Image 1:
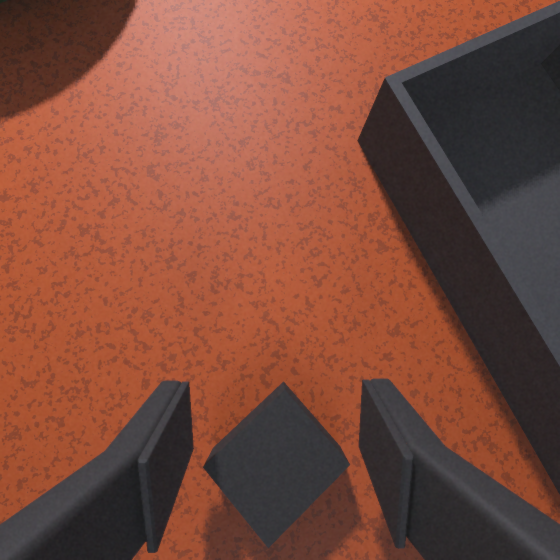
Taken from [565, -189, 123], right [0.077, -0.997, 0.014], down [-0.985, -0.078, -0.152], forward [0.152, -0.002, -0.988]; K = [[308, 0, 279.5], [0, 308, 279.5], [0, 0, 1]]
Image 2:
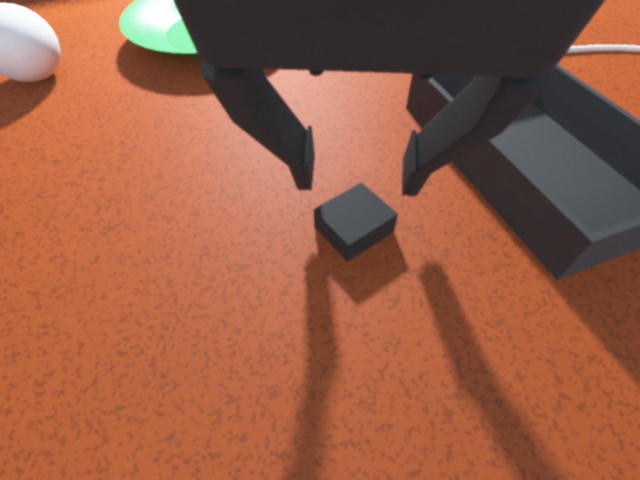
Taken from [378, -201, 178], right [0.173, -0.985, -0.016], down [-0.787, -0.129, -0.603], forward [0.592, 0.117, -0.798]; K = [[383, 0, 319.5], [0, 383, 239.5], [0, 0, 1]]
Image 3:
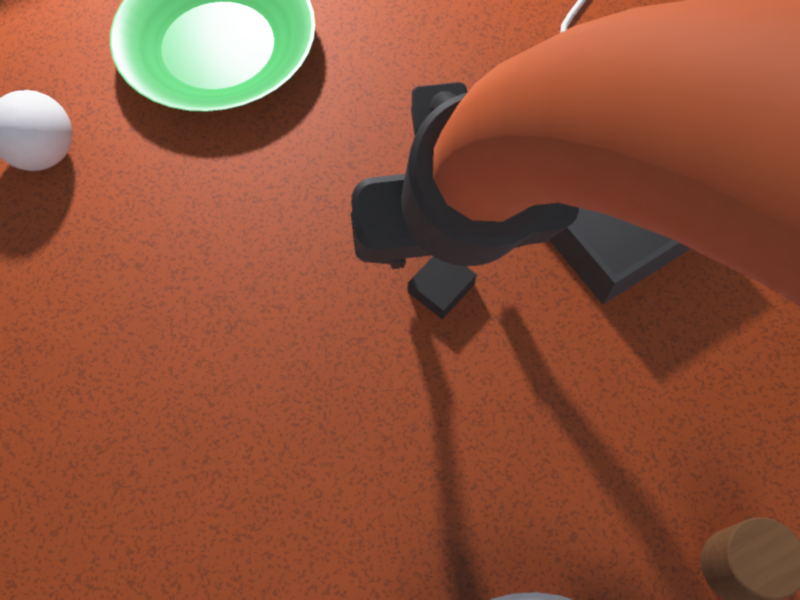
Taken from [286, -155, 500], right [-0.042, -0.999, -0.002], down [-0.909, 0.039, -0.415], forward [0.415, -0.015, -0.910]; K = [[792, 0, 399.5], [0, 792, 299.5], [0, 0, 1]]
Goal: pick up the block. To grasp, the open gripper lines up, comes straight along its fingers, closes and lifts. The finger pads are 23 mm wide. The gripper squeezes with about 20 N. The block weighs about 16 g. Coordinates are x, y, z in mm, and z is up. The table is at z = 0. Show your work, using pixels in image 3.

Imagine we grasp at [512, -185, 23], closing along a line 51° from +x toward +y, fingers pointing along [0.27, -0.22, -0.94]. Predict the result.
Open fingertips: [402, 266] and [463, 306]
Their height above the table: 23 mm
Way in: clear.
Between the pads: nothing. They close 4 mm short of it.
Answer: The fingers miss it, and close on air.
